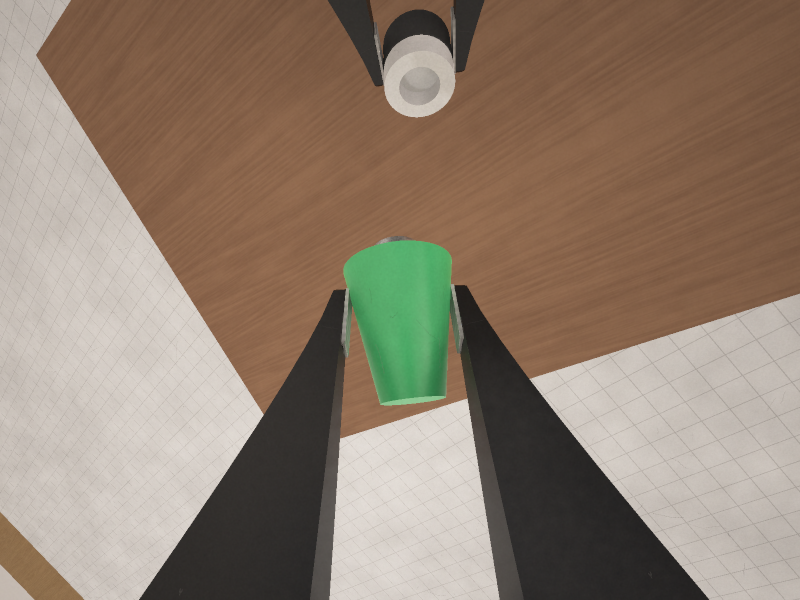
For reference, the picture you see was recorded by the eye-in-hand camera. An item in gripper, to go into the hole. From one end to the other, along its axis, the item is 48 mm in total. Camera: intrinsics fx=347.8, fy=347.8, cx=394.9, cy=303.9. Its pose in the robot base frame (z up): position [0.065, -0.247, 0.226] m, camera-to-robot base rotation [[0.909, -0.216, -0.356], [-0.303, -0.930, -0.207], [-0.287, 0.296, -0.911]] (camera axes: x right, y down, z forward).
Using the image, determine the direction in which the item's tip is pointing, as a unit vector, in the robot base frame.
[-0.02, 0.82, -0.57]

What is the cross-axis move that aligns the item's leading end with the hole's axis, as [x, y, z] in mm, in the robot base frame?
[11.4, -2.6, -2.7]

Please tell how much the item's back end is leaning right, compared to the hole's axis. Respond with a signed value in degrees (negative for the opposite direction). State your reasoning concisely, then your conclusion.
Tip at (395,248)
30 mm back along its center line: (405,337)
If it were straight, that would be at (398,338)
The difference has a component of 7.0 px right
At about 3.4 px/mm, that's 7.0 / 3.4 = 2.1 mm
Its back end leans asin(2.1 / 30) = 4° that way, so its tip points left
Final answer: 4

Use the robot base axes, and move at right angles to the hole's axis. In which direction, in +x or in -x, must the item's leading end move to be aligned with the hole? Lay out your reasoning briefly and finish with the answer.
Move right ≈ 12.0 mm, along [0.94, -0.23, -0.25]
Move away from the camera ≈ -0.4 mm, along [-0.34, -0.54, -0.77]
x: 12.0 × 0.94 + -0.4 × -0.34 = 11.4 mm
Final answer: +x

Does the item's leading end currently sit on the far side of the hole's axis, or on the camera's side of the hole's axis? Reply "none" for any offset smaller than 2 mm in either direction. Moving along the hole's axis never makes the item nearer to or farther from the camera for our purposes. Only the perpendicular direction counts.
none

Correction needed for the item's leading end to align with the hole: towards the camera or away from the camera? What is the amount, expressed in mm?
0.4 mm towards
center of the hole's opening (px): (419,87)
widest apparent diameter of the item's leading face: 45 px
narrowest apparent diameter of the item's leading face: 23 px
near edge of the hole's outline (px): (419,67)
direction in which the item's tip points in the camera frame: [-0.10, -0.93, 0.35]
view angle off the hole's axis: 38 deg
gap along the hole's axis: 70.3 mm
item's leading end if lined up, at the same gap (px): (432,245)
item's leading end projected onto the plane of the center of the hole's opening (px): (389,91)
